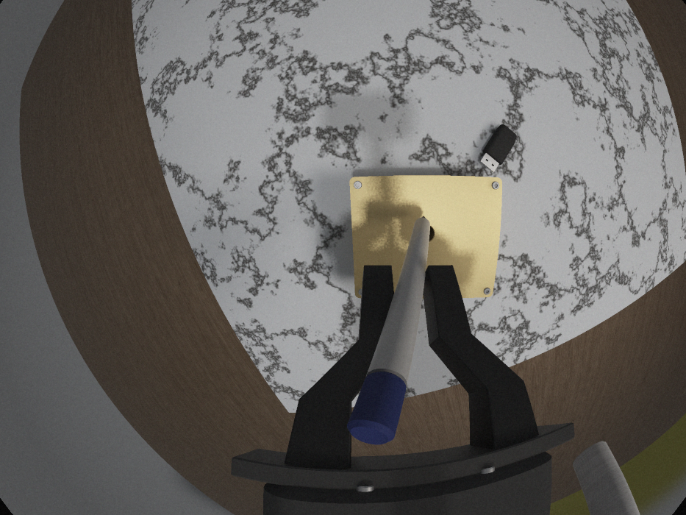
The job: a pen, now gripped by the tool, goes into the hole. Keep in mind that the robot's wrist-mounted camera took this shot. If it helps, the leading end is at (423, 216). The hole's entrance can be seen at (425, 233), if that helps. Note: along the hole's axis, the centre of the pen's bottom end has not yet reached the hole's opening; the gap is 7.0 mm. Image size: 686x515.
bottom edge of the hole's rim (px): (424, 242)
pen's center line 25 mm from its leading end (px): (421, 229)
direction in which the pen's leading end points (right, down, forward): [0.33, -0.40, 0.85]
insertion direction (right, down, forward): [0.18, -0.28, 0.94]
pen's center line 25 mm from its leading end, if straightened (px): (429, 223)
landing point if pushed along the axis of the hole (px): (422, 215)

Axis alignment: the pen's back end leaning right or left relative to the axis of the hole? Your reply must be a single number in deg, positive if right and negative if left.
-9

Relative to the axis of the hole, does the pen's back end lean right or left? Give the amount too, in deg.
9 degrees left

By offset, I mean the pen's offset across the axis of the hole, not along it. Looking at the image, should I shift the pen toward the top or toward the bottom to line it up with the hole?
Shift it toward the bottom of the image.

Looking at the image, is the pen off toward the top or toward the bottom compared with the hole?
It's off toward the top of the image.

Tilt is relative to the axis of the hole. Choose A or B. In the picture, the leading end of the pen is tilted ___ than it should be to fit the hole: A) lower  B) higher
B

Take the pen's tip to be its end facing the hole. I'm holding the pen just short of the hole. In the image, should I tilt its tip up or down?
Down
